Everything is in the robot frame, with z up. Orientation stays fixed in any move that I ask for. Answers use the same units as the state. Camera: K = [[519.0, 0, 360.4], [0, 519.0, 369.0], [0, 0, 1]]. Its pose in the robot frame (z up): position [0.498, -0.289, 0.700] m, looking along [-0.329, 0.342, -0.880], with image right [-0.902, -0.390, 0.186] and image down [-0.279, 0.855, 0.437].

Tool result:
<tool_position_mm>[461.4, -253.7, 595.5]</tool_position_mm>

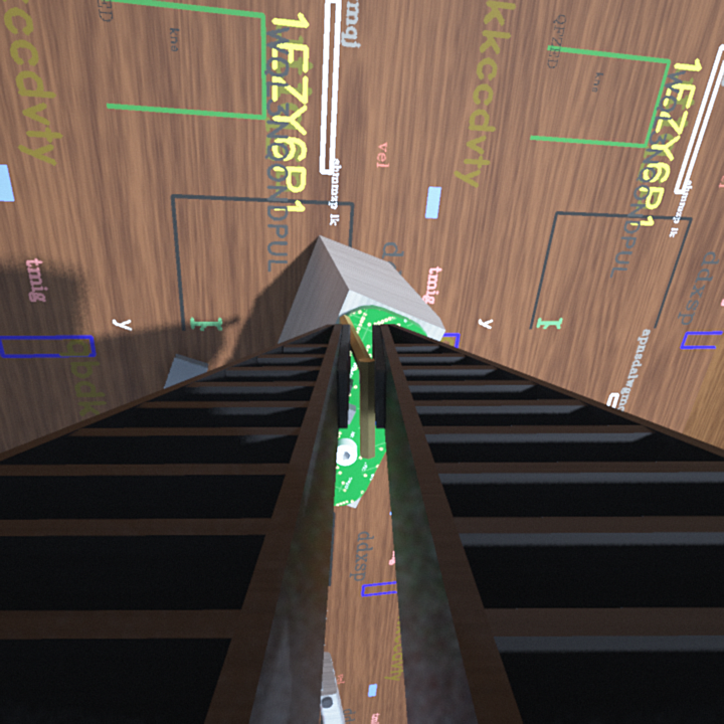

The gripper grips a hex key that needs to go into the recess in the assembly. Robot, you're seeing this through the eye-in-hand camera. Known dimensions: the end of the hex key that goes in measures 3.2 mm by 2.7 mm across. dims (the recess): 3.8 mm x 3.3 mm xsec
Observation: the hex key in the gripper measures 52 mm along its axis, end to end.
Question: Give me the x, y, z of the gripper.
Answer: [461.4, -253.7, 595.5]
